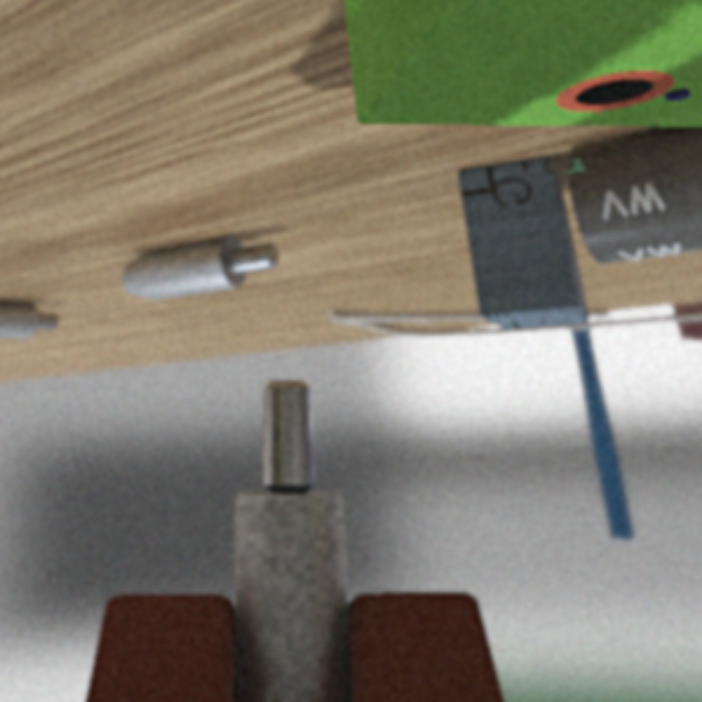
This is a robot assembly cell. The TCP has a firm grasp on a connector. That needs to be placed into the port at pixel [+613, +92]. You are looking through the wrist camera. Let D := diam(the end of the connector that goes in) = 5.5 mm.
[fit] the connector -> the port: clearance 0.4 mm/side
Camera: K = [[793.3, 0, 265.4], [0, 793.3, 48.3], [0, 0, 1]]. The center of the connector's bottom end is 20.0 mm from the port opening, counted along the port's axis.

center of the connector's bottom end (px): (286, 381)
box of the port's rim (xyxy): [575, 77, 654, 105]
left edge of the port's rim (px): (575, 96)
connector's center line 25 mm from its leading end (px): (292, 655)
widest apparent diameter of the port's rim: 80 px
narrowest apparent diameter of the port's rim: 24 px
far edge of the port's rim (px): (607, 104)
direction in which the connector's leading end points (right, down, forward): [-0.01, -0.89, 0.45]
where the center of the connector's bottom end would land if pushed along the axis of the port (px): (276, 205)
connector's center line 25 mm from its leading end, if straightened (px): (302, 652)
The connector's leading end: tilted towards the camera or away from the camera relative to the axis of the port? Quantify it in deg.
away, 3 deg
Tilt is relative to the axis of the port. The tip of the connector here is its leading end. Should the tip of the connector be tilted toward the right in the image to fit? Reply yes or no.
no
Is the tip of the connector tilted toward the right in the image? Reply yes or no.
yes
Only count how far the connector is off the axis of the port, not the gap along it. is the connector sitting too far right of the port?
no
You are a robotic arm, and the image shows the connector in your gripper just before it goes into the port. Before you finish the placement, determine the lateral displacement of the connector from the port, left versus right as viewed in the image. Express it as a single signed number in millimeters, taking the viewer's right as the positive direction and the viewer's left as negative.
-35 mm
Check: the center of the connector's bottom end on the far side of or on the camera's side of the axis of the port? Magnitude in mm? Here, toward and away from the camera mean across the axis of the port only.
far side, 28 mm
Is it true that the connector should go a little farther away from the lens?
No
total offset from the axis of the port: 45 mm
